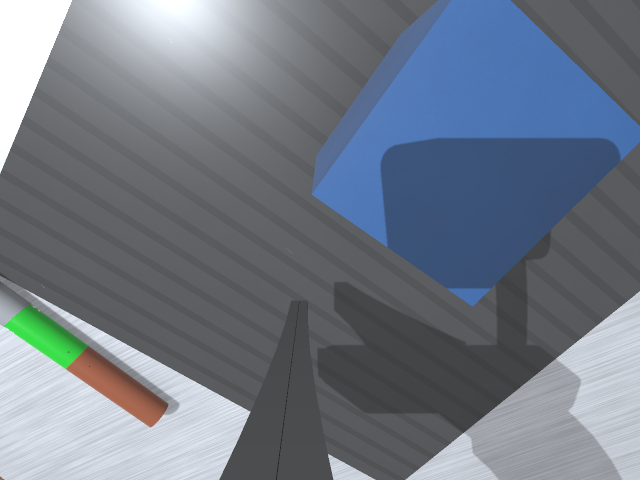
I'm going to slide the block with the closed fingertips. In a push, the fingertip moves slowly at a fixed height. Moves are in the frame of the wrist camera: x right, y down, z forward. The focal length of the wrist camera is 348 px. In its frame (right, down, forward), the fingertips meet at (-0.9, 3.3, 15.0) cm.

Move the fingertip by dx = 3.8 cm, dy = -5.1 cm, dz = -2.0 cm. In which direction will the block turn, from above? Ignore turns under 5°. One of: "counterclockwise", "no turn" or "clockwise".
no turn

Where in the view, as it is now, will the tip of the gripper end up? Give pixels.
(399, 192)

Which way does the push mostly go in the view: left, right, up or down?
up

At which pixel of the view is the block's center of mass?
(430, 147)

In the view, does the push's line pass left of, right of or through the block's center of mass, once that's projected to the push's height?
Through it

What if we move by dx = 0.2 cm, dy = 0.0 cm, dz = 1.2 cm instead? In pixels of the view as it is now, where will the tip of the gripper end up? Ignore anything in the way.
(306, 310)

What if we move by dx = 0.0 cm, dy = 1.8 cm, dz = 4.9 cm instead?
(305, 328)
